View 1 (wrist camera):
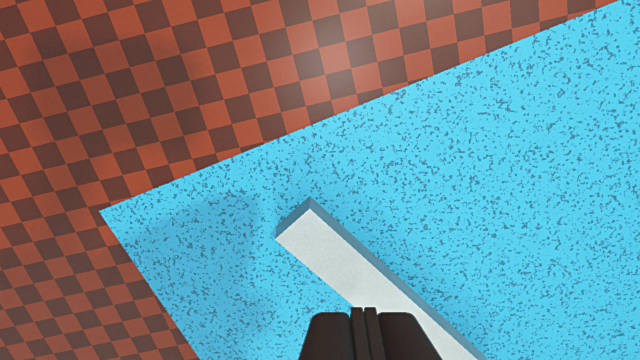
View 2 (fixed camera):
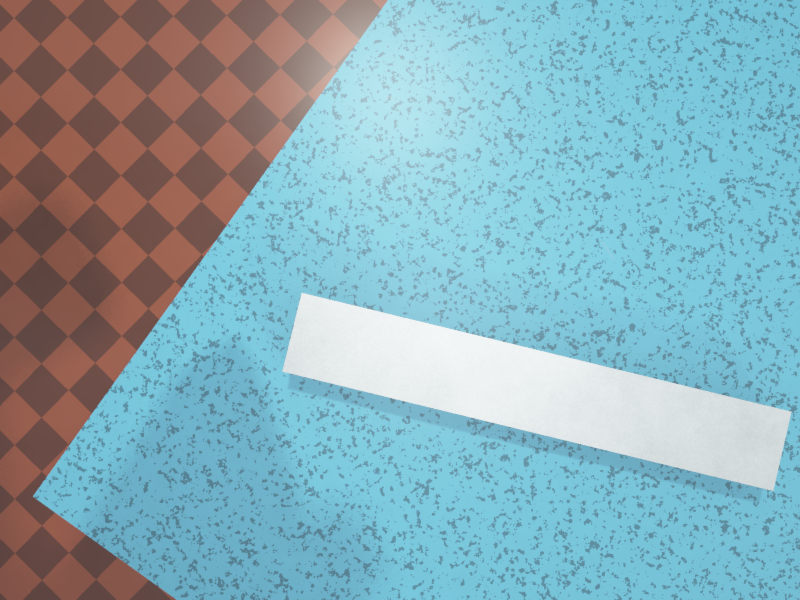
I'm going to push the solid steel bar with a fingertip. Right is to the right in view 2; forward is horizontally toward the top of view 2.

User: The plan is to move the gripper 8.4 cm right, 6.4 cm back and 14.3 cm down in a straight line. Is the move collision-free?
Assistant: Yes.
